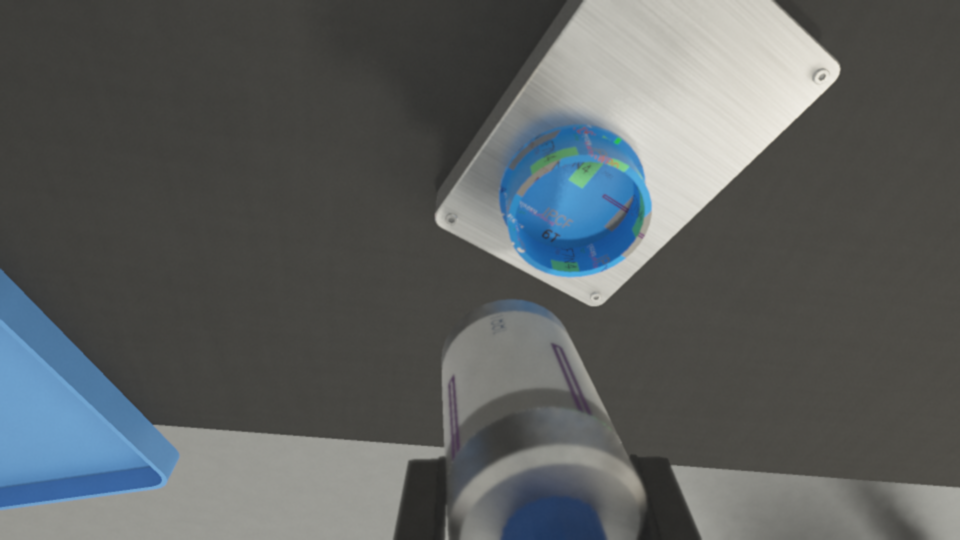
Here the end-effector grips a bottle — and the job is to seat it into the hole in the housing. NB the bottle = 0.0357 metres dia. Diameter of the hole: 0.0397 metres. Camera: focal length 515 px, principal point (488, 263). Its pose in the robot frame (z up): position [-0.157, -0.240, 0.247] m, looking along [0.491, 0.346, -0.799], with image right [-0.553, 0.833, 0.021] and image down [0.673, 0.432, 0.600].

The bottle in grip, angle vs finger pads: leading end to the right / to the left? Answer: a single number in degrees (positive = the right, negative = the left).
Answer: -5
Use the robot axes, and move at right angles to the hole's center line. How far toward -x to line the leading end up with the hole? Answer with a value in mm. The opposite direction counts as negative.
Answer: 31.2
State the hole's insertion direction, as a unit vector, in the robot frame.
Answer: [0.00, 0.00, -1.00]
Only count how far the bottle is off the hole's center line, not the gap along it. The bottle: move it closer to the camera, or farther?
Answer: Closer
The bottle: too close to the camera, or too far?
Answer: Too far
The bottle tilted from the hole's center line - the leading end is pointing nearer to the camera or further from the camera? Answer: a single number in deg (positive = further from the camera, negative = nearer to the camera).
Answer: 13
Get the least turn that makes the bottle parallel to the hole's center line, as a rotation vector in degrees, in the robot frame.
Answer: [-4, 15, 0]
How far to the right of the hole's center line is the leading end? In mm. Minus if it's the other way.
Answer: -27.4
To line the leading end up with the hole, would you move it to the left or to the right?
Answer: right
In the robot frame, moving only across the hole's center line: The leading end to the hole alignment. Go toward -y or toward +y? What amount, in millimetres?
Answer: 7.7 mm +y
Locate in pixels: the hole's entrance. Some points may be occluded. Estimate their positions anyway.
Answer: (579, 221)
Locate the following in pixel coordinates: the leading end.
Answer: (505, 354)
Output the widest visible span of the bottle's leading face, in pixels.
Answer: 114
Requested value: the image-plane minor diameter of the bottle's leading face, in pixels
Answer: 97
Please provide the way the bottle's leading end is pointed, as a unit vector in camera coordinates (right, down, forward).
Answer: [-0.10, -0.38, 0.92]
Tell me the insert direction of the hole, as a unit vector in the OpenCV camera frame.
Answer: [-0.02, -0.60, 0.80]
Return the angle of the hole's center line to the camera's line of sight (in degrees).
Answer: 34
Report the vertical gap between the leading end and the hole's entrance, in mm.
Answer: 34.0
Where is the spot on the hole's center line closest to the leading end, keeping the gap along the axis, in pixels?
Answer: (601, 293)
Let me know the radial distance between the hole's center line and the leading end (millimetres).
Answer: 32.1
